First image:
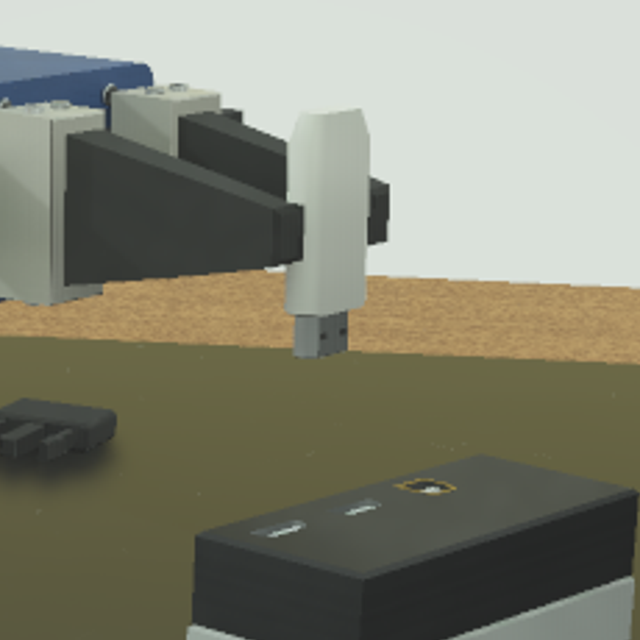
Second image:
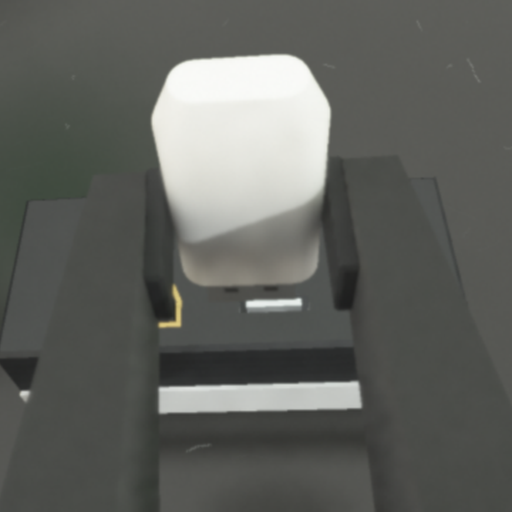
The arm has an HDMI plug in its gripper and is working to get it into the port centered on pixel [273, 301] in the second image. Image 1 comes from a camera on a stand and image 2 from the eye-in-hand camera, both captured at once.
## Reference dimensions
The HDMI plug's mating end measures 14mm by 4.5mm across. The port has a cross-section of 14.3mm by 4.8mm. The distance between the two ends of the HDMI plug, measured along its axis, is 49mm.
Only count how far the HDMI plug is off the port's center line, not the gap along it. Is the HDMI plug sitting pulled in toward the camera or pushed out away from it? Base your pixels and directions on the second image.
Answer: Pulled in toward the camera, 13.0 mm.
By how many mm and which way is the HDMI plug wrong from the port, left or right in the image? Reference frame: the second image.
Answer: 3.9 mm left
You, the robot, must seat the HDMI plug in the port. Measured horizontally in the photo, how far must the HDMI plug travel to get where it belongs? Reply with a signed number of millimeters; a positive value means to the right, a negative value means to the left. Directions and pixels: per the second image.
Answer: +3.9 mm
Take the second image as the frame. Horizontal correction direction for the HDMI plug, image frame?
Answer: right
